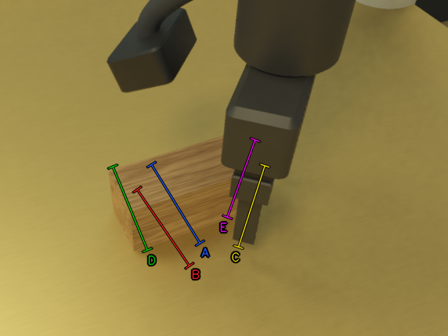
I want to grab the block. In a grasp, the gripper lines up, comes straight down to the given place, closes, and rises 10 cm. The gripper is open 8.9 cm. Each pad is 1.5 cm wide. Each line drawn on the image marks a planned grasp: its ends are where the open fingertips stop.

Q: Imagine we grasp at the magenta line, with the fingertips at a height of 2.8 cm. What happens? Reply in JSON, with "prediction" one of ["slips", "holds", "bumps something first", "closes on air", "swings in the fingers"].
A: {"prediction": "slips"}
